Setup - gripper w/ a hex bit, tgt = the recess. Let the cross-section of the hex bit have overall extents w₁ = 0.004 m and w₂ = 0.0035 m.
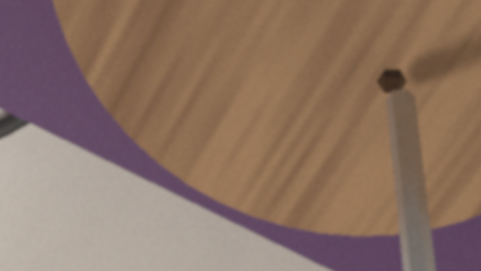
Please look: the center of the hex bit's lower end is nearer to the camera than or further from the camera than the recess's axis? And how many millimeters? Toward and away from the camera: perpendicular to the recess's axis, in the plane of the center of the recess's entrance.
0.7 mm further
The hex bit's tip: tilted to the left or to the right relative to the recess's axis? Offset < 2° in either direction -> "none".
left
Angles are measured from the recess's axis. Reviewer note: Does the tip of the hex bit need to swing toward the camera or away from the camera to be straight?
The tip needs to swing 17° away from the camera.
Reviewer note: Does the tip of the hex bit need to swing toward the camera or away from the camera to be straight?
The tip needs to swing 17° away from the camera.
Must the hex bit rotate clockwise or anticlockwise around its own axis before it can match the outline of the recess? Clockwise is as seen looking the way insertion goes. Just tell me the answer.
clockwise
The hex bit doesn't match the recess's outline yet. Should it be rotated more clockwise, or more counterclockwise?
It should be rotated more clockwise.
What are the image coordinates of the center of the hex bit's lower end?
x=400, y=97
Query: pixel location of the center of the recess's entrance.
x=392, y=81
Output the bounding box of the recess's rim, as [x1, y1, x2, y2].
[377, 69, 406, 93]
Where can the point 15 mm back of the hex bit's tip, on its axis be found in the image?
x=409, y=182
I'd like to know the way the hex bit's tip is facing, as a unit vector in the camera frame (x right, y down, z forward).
[-0.08, -0.84, 0.53]
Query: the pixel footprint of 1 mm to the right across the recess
7.3
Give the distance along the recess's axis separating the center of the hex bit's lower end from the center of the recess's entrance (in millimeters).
3.3
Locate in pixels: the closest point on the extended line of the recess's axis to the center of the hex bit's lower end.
x=391, y=93
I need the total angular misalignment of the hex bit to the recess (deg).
18
